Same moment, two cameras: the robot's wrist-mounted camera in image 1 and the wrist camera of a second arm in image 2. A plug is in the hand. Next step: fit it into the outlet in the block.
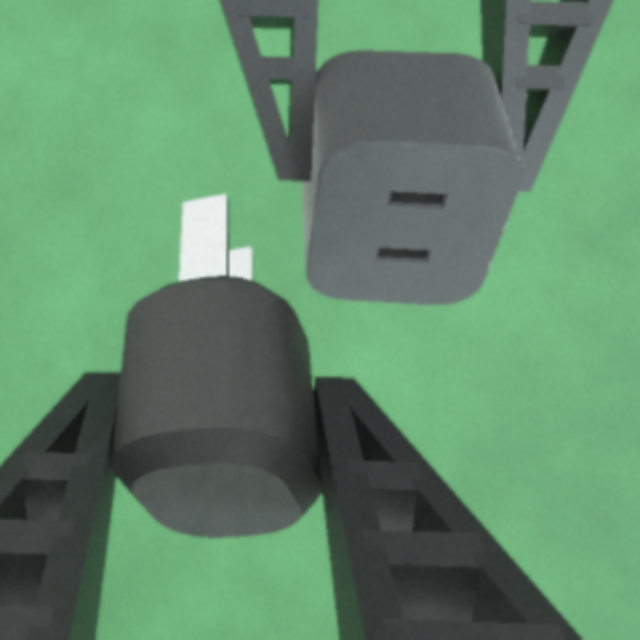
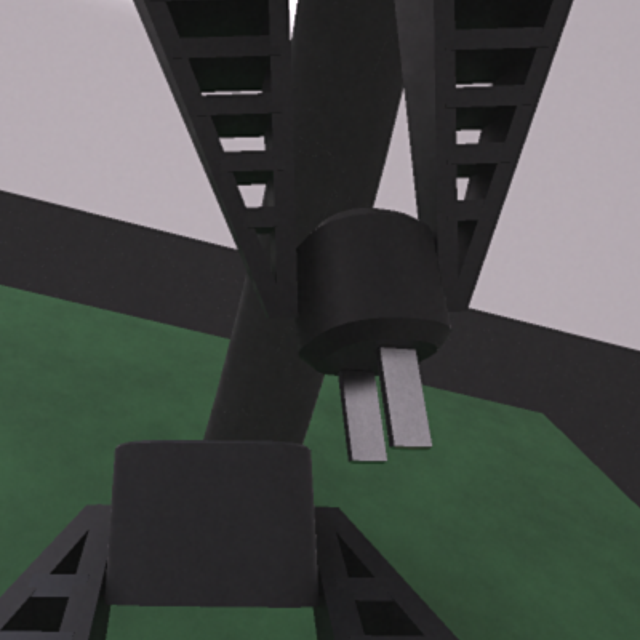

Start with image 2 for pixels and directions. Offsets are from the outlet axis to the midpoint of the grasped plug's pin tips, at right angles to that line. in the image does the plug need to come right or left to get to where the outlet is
left
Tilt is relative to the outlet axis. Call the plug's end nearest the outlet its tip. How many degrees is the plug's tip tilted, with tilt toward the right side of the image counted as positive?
3°
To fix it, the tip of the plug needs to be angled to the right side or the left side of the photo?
It needs to be angled to the left side.
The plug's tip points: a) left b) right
b
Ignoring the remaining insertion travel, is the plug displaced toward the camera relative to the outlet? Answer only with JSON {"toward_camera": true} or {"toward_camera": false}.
{"toward_camera": false}
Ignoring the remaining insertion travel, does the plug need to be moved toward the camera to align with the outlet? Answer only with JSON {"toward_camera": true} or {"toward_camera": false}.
{"toward_camera": true}
